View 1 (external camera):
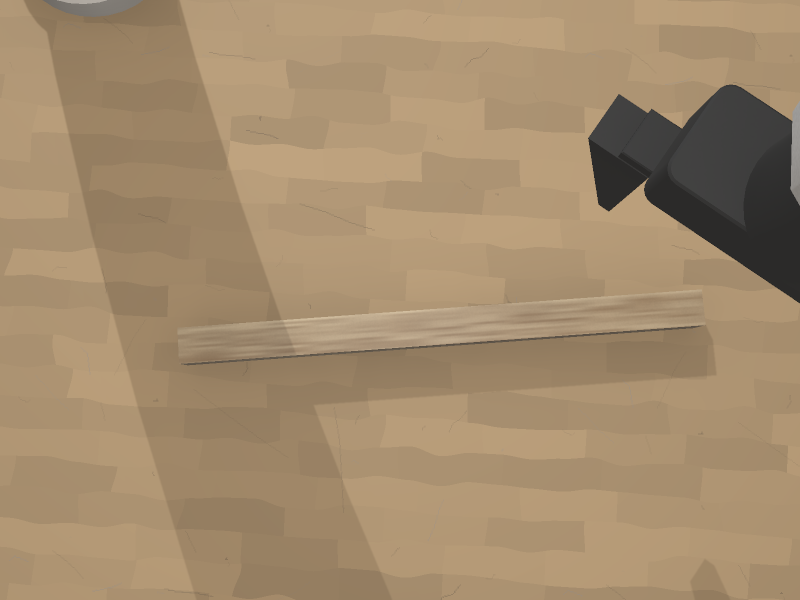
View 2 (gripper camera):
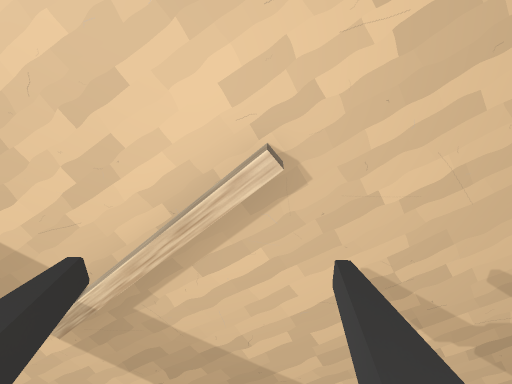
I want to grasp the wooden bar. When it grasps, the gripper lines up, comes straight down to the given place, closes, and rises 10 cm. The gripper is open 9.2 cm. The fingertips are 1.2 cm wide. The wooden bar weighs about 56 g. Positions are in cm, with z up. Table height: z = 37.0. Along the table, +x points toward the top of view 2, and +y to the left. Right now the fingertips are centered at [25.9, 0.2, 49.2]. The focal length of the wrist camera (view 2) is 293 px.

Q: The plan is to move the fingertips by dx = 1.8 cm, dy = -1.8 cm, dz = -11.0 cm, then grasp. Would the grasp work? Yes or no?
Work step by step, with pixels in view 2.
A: Open fingertips: [196, 146] and [330, 145]
Their height above the table: 1.2 cm
Way in: clear.
The fingers overlap it by 0.7 cm from their tips.
They meet a corner or a slope.
That's too steep for friction to hold.
Answer: No

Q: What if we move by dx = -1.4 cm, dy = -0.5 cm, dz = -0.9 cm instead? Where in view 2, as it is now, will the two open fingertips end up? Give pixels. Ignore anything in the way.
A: [117, 282] and [336, 286]

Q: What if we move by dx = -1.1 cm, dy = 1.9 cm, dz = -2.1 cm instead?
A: [78, 258] and [278, 261]

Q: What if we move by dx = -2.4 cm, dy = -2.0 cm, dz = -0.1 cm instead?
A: [149, 316] and [377, 321]
